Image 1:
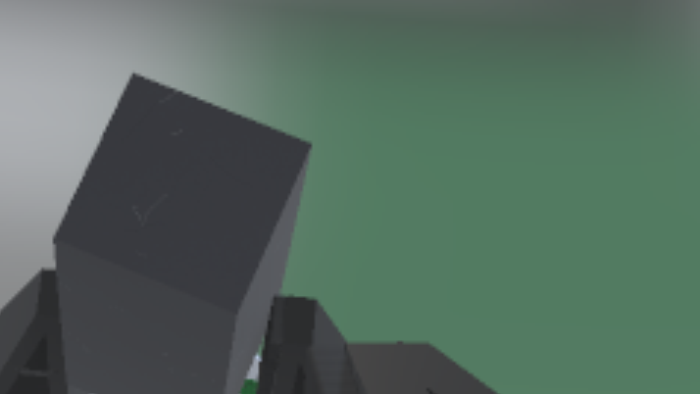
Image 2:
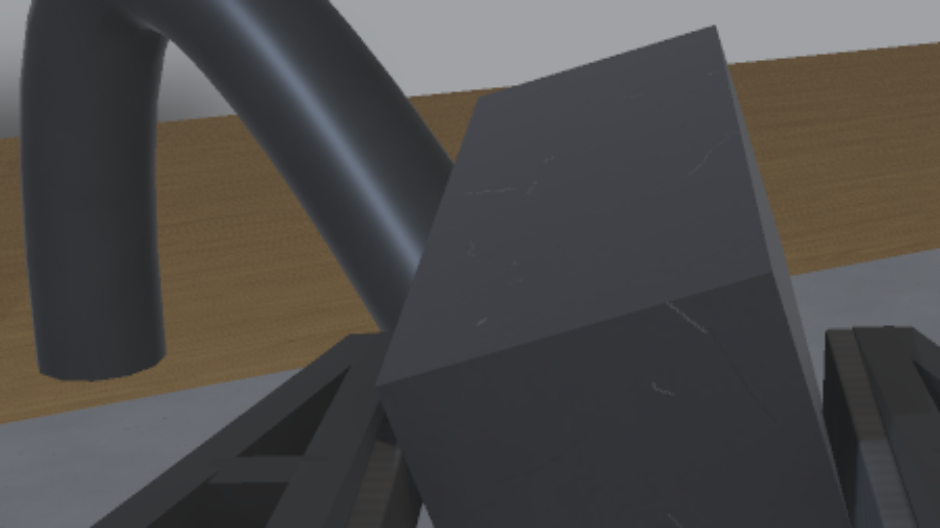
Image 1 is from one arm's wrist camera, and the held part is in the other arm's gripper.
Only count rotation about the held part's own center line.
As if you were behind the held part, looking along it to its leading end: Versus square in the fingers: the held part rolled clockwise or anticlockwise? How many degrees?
Anticlockwise, 17°
